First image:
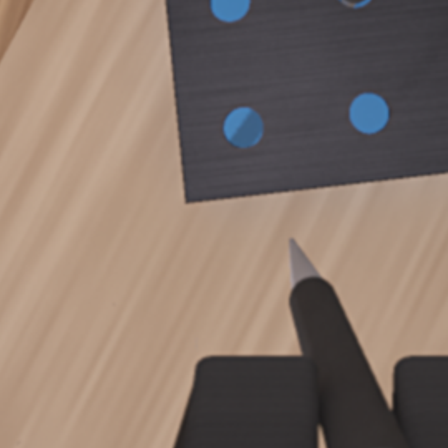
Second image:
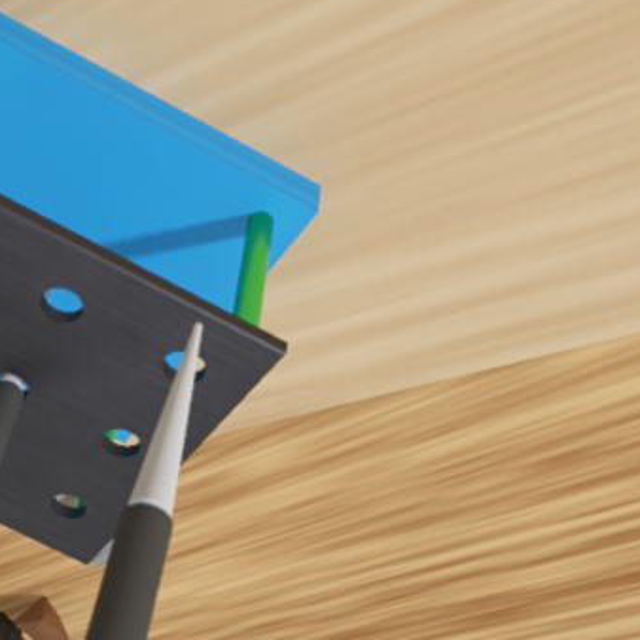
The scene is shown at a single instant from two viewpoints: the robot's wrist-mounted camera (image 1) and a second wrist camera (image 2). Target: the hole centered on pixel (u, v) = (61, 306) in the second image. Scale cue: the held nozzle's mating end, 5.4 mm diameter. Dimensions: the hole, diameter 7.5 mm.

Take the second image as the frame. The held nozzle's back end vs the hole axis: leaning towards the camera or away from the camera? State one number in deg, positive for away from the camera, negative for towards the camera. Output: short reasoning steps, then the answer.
Tip at [198, 326]
50 mm back along its center line: [132, 575]
If it were straight, that would be at [142, 604]
The difference has a component of 23.5 px towards the camera
At about 5.09 px/mm, that's 23.5 / 5.09 = 4.6 mm
Its back end leans asin(4.6 / 50) = 5° that way, so its tip points away from the camera
So: -5
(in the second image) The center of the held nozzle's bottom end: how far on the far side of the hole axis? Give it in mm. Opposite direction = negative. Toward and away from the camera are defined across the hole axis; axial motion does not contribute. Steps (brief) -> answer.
Tip at [198, 326], hole at [61, 306]
Gap along the axis ≈ 13.1 mm
Pushed straight in, it lands at [209, 272]
Its miss has a component of 70.5 px towards the camera
Scale that way ≈ 4.78 px/mm
Offset = 70.5 / 4.78 = 14.7 mm
So: -14.7
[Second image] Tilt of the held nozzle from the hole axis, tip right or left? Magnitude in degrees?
Right, 2°
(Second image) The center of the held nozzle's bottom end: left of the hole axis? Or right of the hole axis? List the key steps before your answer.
Tip at [198, 326], hole at [61, 306]
Gap along the axis ≈ 13.1 mm
Pushed straight in, it lands at [209, 272]
Its miss has a component of 133.0 px right
Scale that way ≈ 6.15 px/mm
Offset = 133.0 / 6.15 = 21.6 mm
So: Right
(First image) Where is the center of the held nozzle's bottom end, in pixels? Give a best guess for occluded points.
[291, 240]
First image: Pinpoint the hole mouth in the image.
[369, 113]
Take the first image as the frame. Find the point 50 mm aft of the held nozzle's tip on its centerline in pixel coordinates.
[319, 318]
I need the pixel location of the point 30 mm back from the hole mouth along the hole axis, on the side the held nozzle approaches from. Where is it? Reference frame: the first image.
[383, 111]
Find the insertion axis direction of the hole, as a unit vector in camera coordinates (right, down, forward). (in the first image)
[0.00, 0.12, 0.99]
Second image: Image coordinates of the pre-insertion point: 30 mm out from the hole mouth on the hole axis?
[17, 432]
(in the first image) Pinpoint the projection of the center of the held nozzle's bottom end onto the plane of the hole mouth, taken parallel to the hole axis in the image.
[292, 232]
